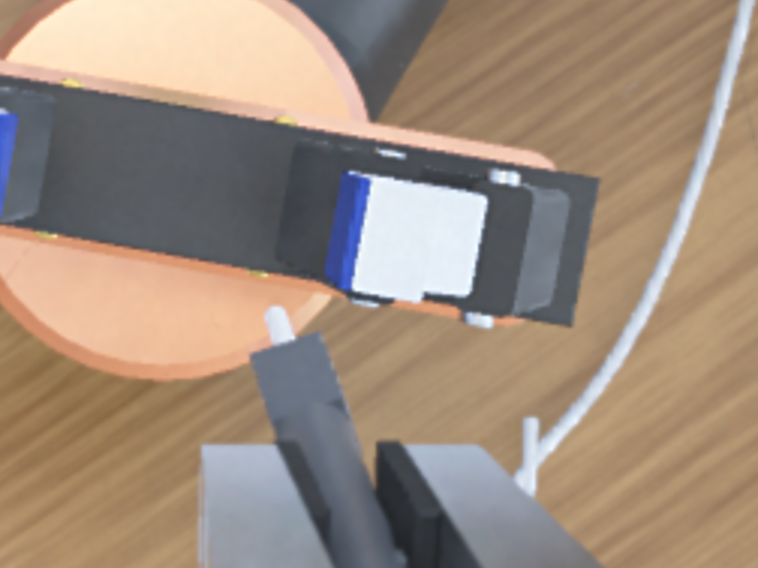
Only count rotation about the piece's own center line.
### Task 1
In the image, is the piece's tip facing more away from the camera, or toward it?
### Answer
away
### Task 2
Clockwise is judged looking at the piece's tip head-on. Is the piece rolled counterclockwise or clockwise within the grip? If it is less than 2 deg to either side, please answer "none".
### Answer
clockwise
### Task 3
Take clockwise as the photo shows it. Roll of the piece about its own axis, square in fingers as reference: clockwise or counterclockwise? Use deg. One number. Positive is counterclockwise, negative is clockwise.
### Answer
+20
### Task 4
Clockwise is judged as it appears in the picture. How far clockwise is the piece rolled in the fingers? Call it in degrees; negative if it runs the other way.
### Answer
-20
